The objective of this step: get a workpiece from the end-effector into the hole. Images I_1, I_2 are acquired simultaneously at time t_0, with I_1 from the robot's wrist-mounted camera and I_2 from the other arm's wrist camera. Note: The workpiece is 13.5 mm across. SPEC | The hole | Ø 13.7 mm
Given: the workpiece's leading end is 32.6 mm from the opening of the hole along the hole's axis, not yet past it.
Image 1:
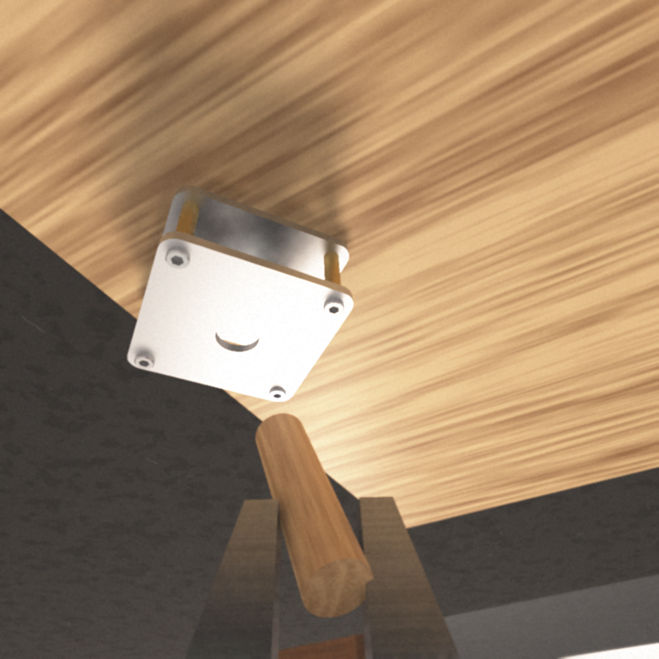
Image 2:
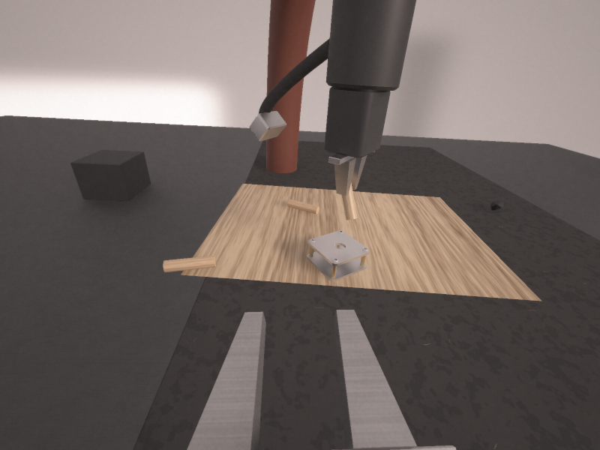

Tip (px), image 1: [280, 435]
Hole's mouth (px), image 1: [237, 337]
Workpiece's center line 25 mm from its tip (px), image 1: [301, 490]
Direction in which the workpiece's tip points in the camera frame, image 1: [-0.28, -0.34, 0.90]
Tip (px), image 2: [351, 219]
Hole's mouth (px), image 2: [340, 246]
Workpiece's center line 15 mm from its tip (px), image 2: [349, 206]
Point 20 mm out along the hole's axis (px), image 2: [342, 231]
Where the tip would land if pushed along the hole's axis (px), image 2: [348, 242]
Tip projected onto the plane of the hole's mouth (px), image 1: [283, 346]
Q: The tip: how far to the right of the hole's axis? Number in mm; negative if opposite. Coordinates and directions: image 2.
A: 9.0
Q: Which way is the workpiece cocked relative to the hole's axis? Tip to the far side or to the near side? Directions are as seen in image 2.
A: Near side
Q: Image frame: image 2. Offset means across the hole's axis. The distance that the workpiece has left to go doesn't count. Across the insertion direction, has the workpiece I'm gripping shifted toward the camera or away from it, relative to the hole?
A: It has shifted away from the camera.
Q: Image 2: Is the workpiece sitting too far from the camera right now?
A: Yes
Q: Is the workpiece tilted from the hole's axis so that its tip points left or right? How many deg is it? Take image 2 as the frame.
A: 18 deg right
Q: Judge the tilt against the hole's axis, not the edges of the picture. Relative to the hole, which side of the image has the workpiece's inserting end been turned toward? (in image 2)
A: Right
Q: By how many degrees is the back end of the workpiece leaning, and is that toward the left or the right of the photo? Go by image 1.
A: 11°, toward the right.
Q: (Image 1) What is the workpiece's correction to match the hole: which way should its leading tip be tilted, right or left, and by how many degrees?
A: Right, 11 degrees
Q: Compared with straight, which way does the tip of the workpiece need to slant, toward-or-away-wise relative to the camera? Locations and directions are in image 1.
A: Toward the camera
